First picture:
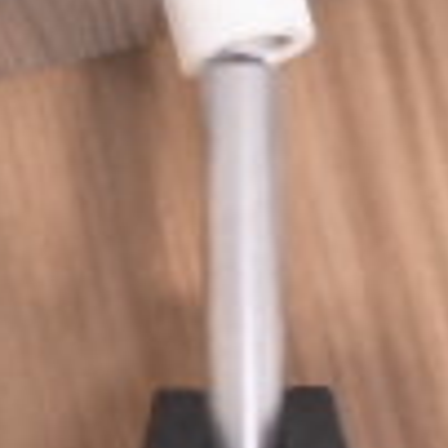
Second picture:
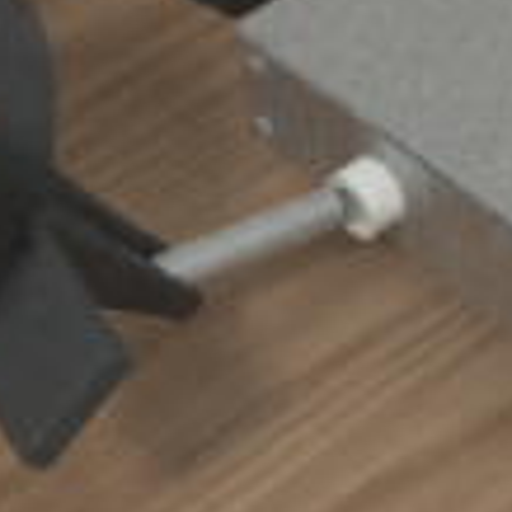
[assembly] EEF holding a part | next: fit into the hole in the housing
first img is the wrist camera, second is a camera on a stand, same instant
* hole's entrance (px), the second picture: (350, 207)
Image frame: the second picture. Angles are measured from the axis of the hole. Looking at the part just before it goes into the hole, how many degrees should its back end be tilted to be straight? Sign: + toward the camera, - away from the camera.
+9°
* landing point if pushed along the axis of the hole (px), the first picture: (237, 53)
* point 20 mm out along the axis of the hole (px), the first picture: (307, 277)
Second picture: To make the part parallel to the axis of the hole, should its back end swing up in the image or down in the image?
down
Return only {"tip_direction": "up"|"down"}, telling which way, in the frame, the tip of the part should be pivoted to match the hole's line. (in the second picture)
{"tip_direction": "up"}
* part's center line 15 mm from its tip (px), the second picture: (258, 237)
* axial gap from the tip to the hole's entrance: 0.7 mm
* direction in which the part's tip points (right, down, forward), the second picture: [0.85, -0.35, 0.39]
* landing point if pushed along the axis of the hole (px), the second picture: (345, 200)
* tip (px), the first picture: (239, 61)
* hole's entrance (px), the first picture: (248, 53)
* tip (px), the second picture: (342, 202)
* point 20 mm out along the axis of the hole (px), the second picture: (254, 271)
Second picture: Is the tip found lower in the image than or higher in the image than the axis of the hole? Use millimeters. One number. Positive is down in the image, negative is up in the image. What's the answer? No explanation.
-1.4
